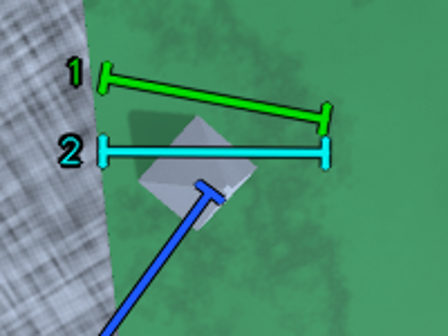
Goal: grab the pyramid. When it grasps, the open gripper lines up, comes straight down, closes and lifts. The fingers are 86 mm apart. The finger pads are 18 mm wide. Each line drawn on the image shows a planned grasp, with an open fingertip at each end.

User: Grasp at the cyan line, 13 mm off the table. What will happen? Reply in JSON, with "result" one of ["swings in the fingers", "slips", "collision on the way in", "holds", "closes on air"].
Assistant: {"result": "slips"}
